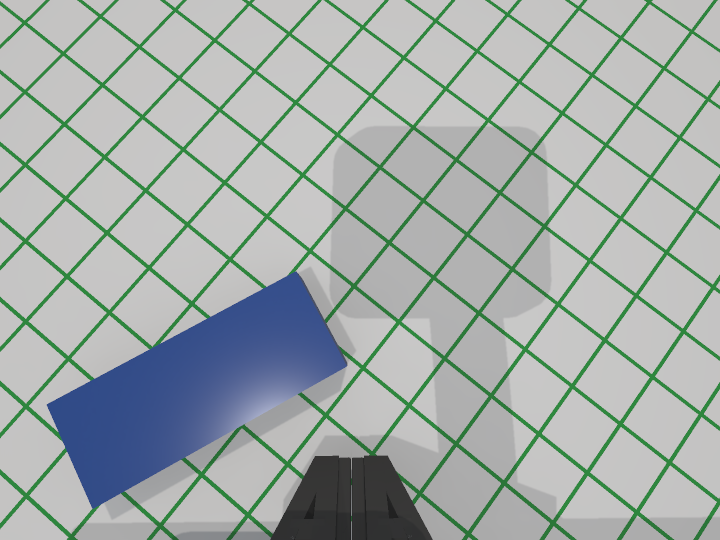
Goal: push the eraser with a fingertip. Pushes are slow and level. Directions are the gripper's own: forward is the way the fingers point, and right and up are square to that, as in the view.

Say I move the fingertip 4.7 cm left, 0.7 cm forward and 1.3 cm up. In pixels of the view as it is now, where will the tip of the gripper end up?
[110, 405]

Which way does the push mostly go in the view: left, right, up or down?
left

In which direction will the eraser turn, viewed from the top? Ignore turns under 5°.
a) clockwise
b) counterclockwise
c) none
a
